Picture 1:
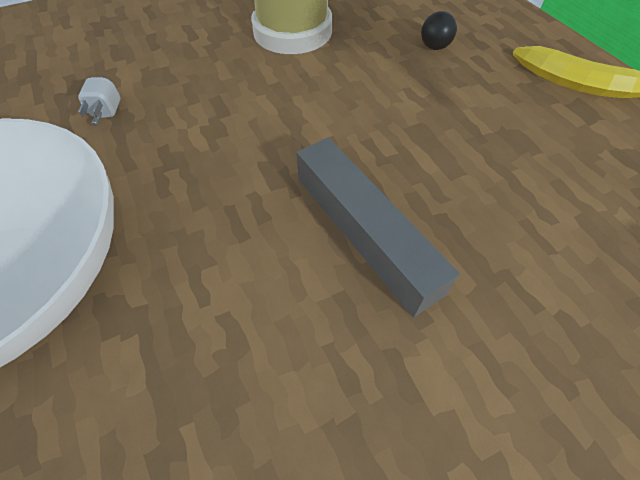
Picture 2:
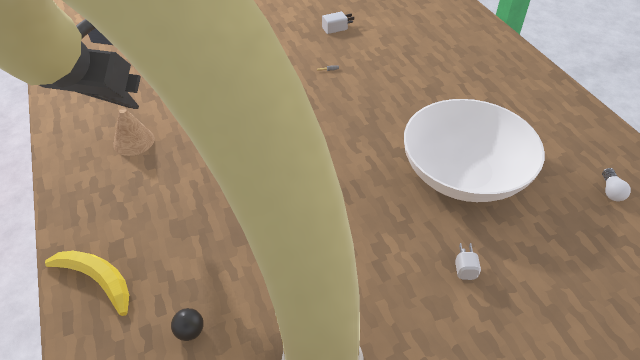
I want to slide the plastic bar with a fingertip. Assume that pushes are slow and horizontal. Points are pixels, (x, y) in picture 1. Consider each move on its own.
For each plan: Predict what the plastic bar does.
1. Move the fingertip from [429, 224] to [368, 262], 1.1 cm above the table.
It slides, and turns clockwise by about 30° (seen from above).
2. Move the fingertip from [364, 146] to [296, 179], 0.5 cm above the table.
It slides, and turns counterclockwise by about 20° (seen from above).
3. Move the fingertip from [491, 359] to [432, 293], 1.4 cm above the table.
It slides along with almost no turn.
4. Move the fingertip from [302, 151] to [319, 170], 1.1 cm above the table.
It slides along with almost no turn.
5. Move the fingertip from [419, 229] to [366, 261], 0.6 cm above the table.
It slides, and turns clockwise by about 25° (seen from above).
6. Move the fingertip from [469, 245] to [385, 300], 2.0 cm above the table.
It slides, and turns clockwise by about 30° (seen from above).
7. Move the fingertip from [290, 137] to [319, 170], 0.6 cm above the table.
It slides along with almost no turn.
